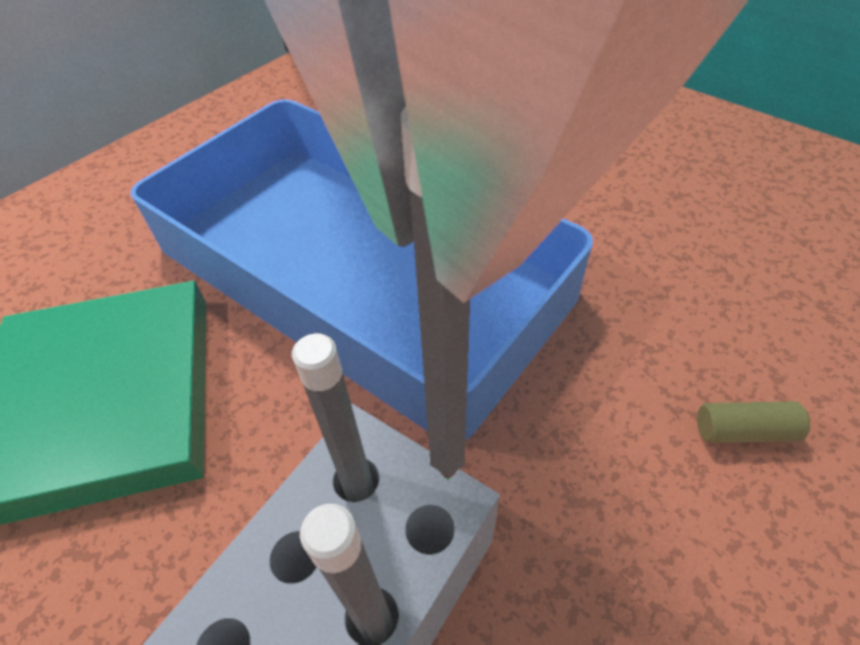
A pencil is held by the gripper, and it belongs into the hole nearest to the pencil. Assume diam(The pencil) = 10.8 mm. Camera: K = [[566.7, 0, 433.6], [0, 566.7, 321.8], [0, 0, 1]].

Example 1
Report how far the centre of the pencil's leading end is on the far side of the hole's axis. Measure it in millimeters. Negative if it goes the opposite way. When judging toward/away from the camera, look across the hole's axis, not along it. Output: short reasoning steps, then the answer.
Bottom at [447, 478], hole at [429, 529]
Gap along the axis ≈ 30.8 mm
Pushed straight in, it lands at [448, 515]
Its miss has a component of 12.1 px further from the camera
Scale that way ≈ 2.98 px/mm
Offset = 12.1 / 2.98 = 4.1 mm
Answer: 4.1
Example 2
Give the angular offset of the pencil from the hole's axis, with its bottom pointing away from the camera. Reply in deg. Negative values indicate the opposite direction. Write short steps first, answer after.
Bottom at [447, 478]
50 mm back along its center line: [446, 388]
If it were straight, that would be at [446, 388]
The difference has a component of 0.0 px further from the camera
At about 3.76 px/mm, that's 0.0 / 3.76 = 0.0 mm
Its top leans asin(0.0 / 50) = 0° that way
Answer: 0
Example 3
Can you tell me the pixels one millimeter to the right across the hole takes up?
3.0
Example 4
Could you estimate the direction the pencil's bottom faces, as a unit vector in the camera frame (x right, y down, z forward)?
[0.03, 0.62, 0.78]
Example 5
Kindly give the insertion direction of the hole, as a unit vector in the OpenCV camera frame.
[0.03, 0.62, 0.78]
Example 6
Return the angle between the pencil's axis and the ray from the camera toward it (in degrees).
23°
